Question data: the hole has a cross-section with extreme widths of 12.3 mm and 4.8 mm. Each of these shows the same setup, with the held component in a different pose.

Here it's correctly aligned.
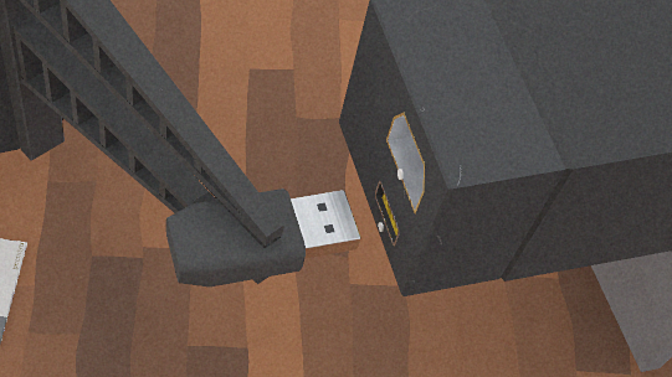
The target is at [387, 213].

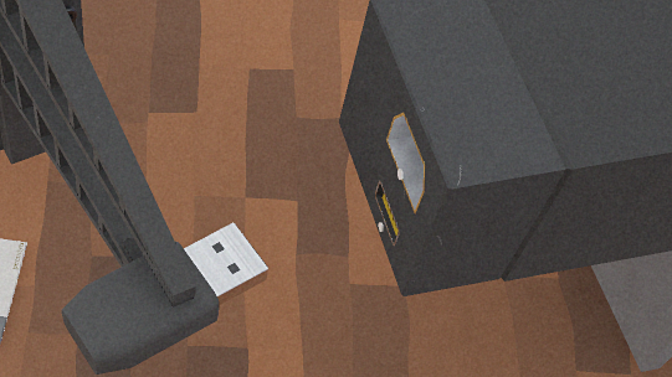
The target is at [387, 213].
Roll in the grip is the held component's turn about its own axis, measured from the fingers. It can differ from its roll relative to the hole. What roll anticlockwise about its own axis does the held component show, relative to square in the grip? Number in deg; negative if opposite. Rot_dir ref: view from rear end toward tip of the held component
0.4
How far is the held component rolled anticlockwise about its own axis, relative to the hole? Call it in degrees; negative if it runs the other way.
0.0
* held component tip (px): [250, 250]
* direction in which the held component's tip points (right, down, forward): [0.85, -0.46, 0.24]

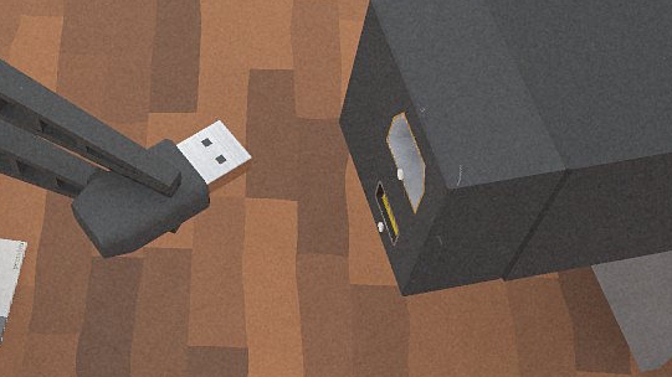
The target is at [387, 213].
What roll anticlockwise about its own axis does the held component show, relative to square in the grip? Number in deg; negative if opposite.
0.0
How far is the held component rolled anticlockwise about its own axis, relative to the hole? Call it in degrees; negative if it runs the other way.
0.0
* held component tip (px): [236, 144]
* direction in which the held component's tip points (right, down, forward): [0.83, -0.52, 0.20]

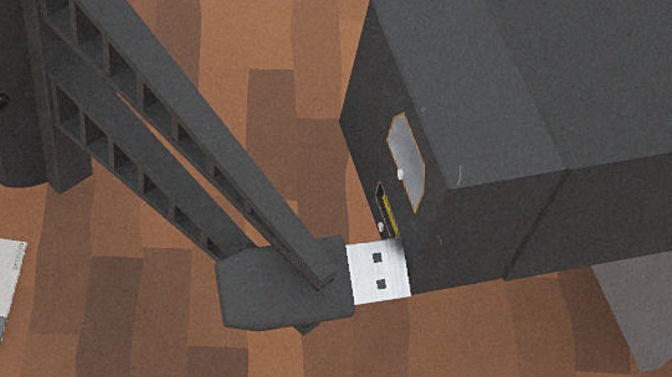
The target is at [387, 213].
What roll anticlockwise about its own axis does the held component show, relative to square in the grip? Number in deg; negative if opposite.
-27.6
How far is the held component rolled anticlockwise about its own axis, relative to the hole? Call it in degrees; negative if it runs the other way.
-27.5
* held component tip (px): [404, 267]
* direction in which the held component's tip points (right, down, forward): [0.99, -0.15, 0.06]

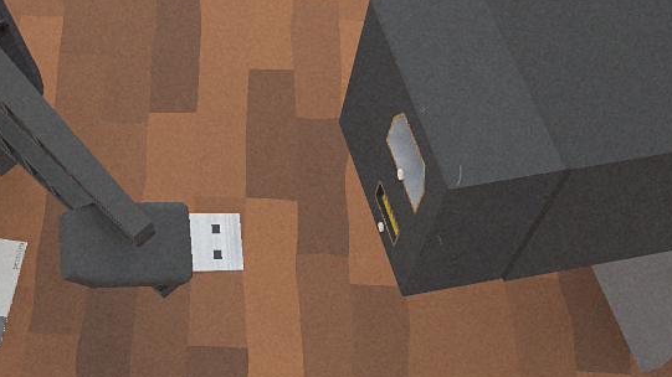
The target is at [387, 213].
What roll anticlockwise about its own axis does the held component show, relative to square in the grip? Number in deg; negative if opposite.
-23.3
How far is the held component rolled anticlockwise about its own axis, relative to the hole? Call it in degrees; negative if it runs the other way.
-23.8
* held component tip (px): [238, 243]
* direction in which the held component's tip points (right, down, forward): [0.94, -0.04, 0.33]
